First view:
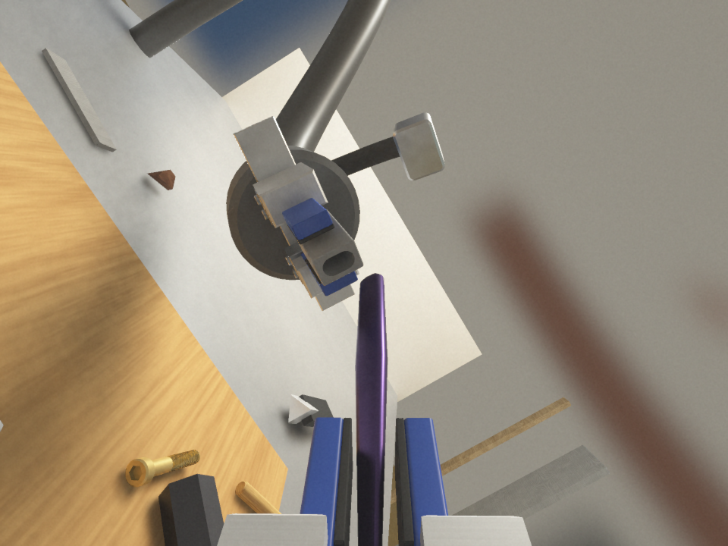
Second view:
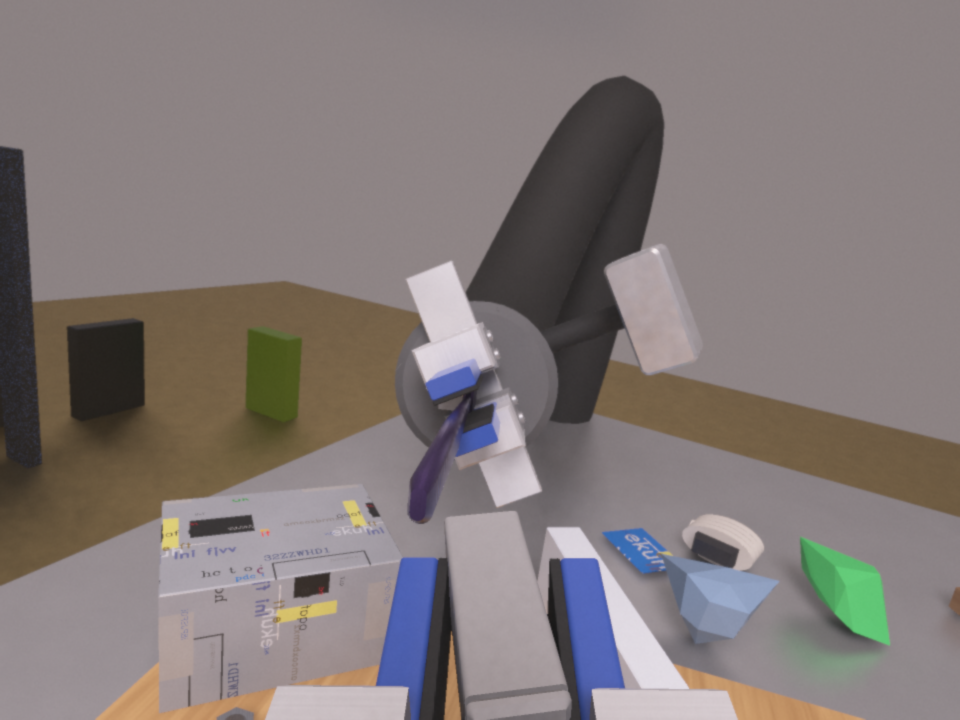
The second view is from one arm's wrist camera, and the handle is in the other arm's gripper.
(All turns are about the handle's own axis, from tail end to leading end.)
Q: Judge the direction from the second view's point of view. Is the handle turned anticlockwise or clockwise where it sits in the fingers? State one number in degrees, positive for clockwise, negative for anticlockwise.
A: 27

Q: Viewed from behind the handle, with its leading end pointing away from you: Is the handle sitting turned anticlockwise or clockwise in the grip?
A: anticlockwise

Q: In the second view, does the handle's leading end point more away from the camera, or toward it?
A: toward

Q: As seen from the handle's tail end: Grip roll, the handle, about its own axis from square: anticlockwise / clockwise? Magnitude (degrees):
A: 27° anticlockwise

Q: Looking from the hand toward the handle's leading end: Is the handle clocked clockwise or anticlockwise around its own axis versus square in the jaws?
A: anticlockwise
